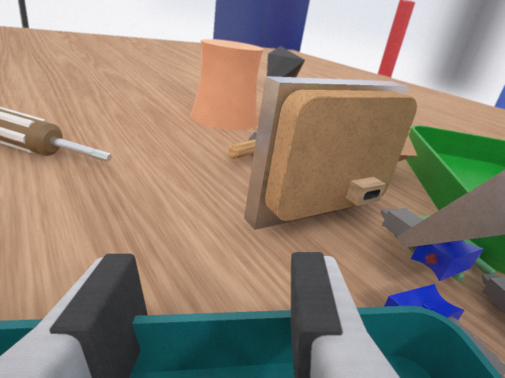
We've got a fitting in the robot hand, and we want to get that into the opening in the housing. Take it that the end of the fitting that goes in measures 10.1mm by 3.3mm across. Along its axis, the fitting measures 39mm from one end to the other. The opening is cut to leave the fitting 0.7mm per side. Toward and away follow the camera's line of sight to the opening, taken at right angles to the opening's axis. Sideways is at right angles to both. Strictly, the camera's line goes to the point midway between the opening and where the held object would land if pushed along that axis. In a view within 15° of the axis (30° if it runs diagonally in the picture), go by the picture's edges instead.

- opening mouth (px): [371, 194]
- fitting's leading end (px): [385, 210]
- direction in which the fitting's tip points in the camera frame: [-0.50, -0.50, 0.71]
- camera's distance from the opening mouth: 18.0 cm
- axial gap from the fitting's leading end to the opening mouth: 12 mm
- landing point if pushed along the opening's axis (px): [366, 197]
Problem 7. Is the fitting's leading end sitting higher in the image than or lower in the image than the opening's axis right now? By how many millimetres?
3 mm lower
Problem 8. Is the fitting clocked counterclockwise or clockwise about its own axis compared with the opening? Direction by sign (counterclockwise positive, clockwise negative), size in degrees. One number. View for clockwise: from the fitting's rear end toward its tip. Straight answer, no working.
-3.4
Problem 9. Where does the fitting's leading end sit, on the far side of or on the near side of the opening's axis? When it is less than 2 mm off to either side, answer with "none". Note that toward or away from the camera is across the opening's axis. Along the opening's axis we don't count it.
near side
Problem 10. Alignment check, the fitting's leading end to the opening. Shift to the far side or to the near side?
far side
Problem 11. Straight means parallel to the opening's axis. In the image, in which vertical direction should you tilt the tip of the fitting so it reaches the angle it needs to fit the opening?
Down
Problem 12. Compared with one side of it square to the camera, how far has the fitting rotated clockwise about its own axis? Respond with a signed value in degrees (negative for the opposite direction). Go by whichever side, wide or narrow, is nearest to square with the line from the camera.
-27.1
